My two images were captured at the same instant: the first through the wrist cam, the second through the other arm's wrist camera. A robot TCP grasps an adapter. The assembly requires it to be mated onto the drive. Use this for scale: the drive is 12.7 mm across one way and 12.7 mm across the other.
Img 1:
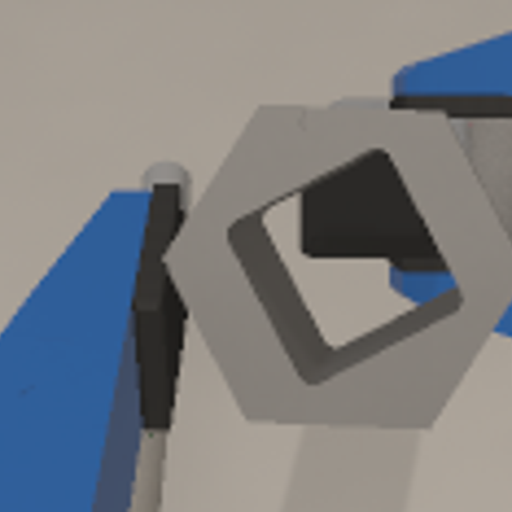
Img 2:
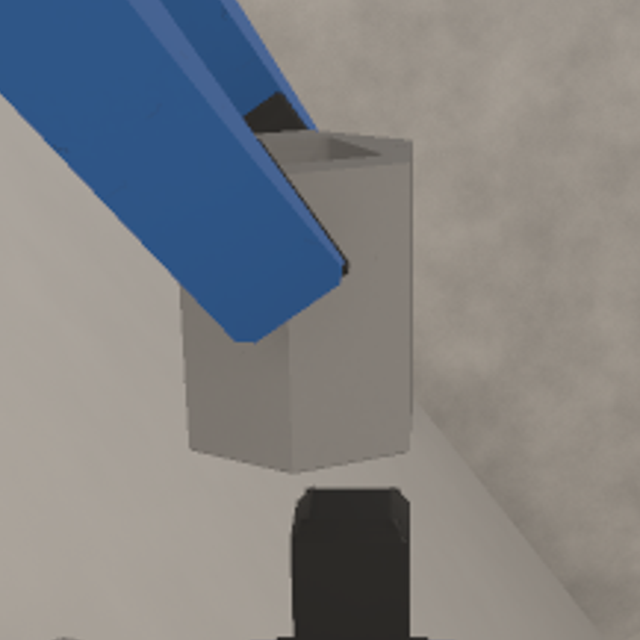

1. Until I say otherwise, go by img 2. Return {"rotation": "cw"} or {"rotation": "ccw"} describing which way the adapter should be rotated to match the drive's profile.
{"rotation": "cw"}

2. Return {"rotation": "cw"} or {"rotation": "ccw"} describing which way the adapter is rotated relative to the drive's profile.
{"rotation": "ccw"}

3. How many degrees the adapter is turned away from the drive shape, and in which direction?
28° counterclockwise

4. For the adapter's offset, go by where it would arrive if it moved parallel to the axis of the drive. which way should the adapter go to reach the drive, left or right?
right

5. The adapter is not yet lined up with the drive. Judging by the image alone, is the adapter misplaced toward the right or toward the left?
Toward the left

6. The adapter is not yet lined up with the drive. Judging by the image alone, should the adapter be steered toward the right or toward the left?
Toward the right
